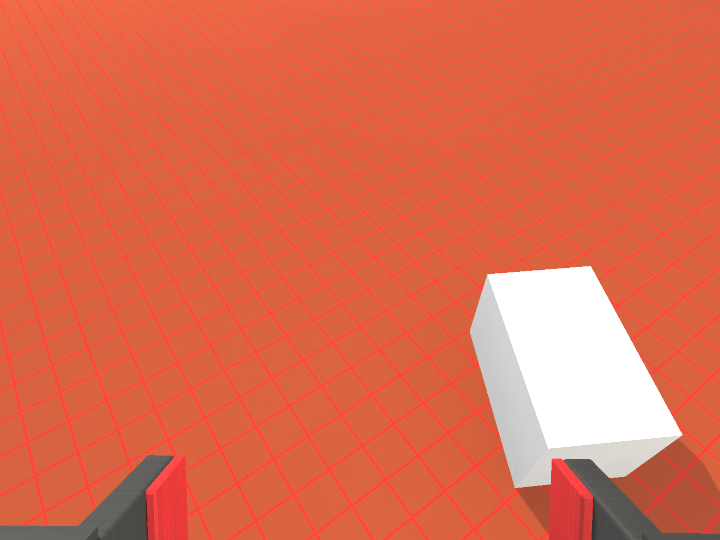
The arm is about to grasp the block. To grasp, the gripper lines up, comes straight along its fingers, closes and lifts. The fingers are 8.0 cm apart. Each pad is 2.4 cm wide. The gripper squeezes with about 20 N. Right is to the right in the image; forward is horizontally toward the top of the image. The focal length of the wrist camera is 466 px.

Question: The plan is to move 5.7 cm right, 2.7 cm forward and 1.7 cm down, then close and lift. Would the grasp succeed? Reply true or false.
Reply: true

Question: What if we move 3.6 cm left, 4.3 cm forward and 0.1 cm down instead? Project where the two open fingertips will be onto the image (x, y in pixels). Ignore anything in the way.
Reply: (96, 343) and (378, 344)
